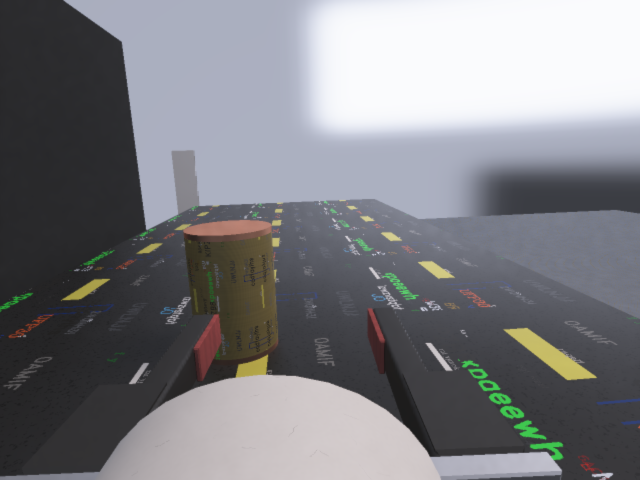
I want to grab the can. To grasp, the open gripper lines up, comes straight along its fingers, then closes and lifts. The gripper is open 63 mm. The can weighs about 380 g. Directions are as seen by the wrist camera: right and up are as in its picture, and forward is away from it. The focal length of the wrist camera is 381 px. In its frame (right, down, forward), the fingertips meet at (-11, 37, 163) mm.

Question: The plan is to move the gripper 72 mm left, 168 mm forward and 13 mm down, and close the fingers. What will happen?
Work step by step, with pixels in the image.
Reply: Open fingertips: (187, 298) and (260, 295)
Their height above the table: 50 mm
Way in: a finger hits the can at (258, 295).
Answer: A finger hits the can on the way in.
